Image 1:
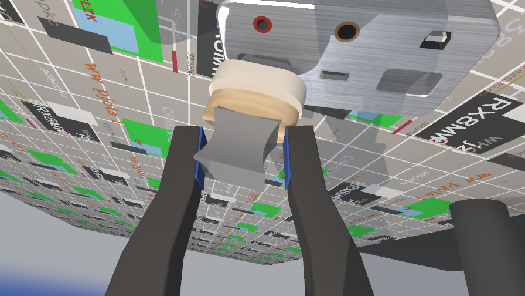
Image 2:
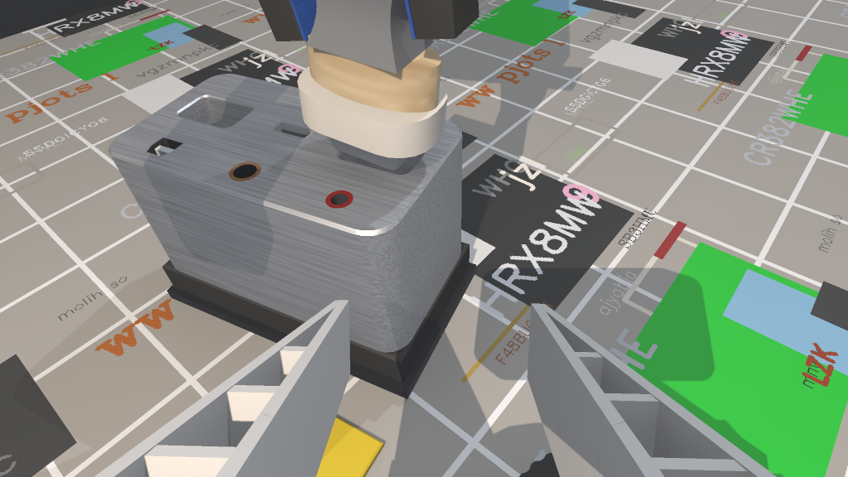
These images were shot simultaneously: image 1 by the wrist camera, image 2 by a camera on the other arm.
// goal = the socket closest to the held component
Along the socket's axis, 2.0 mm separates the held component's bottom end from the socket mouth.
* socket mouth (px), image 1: x=263, y=68
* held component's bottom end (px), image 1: x=266, y=70
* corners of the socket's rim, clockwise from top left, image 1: x=237, y=54, x=289, y=59, x=287, y=81, x=240, y=76
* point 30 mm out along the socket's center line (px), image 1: x=251, y=122
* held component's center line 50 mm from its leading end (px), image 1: x=232, y=169
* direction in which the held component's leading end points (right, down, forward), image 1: [0.25, -0.86, 0.45]
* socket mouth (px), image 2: x=381, y=152
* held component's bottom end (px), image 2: x=374, y=147
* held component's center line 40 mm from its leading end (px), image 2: x=369, y=7
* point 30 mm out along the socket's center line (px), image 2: x=369, y=53
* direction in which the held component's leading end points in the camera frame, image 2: [-0.04, 0.68, 0.73]
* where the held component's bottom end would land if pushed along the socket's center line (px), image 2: x=375, y=152
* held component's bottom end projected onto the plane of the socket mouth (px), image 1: x=267, y=67
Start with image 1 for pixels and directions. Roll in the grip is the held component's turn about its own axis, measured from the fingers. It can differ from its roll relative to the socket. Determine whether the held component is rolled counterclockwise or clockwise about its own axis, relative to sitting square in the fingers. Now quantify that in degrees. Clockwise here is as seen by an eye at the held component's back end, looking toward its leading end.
0°
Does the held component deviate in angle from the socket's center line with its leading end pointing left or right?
right
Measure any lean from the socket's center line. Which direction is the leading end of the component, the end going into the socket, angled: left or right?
right
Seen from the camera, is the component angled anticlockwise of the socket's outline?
No
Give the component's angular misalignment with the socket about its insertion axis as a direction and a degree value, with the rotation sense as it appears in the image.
clockwise 2 deg
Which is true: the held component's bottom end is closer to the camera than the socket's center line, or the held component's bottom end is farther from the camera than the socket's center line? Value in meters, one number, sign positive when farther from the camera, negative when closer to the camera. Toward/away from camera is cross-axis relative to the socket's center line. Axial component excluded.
-0.0012
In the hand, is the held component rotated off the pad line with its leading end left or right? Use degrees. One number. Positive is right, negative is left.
15
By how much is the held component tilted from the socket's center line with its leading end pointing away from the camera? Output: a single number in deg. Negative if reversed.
-1
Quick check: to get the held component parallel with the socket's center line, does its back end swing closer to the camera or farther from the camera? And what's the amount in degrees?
closer, 1°
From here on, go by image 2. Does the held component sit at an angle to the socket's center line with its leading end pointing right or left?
left
